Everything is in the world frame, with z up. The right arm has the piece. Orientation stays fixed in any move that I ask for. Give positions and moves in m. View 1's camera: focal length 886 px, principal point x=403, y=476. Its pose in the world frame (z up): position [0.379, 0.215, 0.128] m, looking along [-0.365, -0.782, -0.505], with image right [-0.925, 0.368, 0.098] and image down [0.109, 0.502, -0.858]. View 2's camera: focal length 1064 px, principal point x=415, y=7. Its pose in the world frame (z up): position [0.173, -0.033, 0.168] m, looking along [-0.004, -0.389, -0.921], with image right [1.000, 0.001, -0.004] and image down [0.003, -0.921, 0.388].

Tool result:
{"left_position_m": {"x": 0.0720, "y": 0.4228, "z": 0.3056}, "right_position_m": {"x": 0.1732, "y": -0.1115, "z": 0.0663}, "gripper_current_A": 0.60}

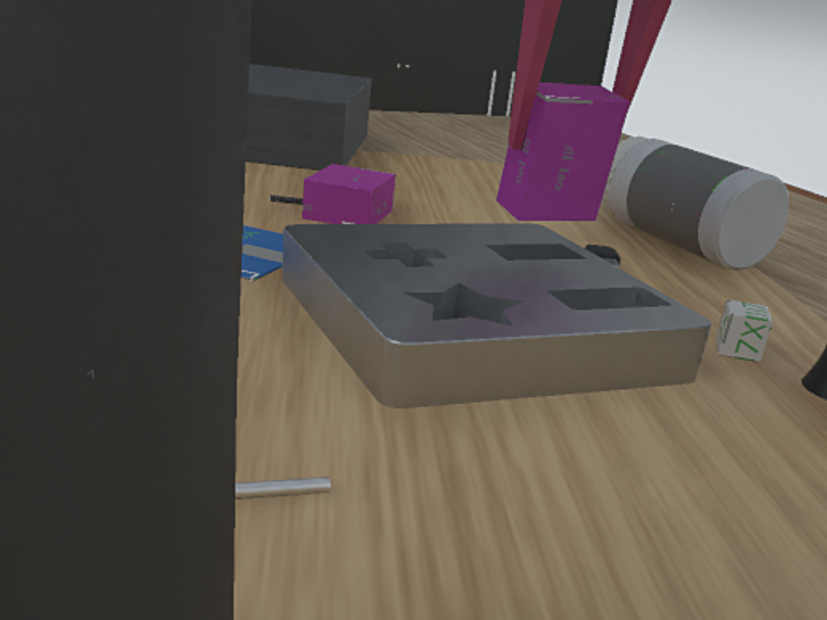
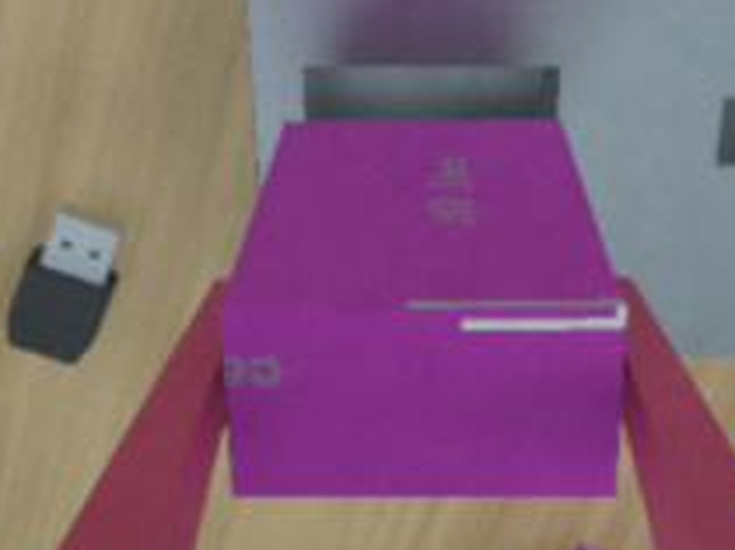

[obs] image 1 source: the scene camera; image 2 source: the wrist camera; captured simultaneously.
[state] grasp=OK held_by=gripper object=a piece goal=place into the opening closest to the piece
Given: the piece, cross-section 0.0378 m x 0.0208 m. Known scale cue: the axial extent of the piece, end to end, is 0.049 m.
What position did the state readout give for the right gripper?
{"x": 0.1732, "y": -0.1115, "z": 0.0663}

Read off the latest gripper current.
0.60 A
